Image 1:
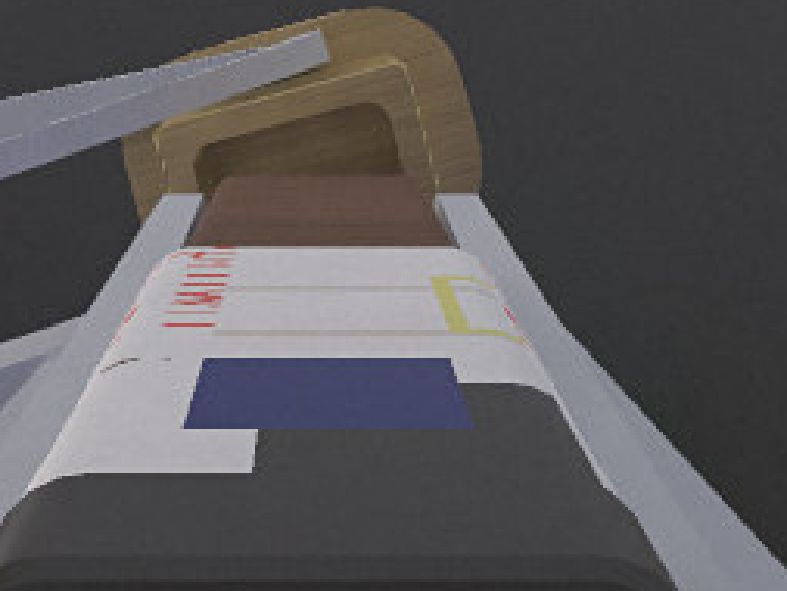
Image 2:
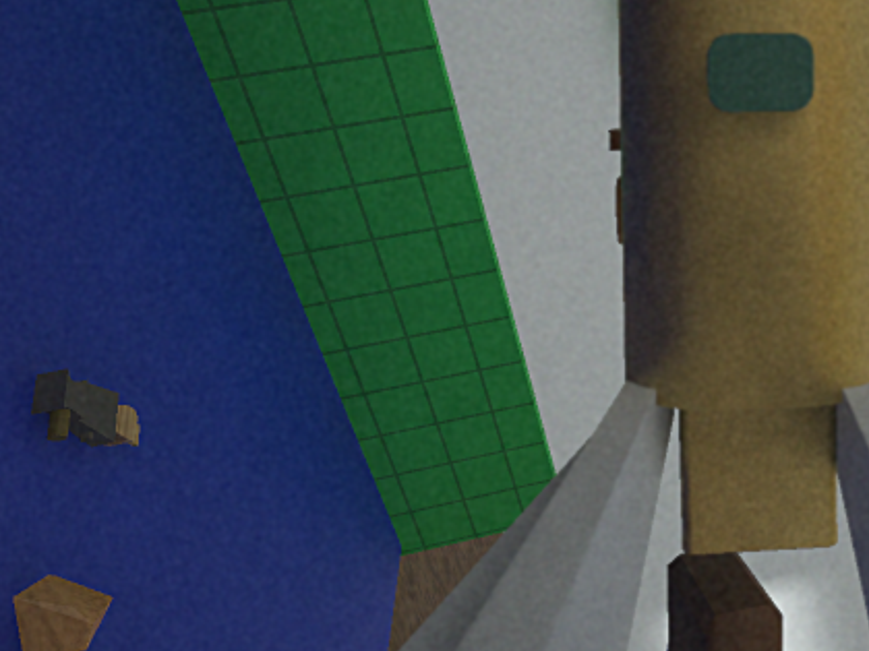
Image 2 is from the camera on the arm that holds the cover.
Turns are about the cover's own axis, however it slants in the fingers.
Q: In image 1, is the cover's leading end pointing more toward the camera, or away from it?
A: toward
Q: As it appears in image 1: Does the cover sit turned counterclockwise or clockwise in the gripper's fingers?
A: clockwise
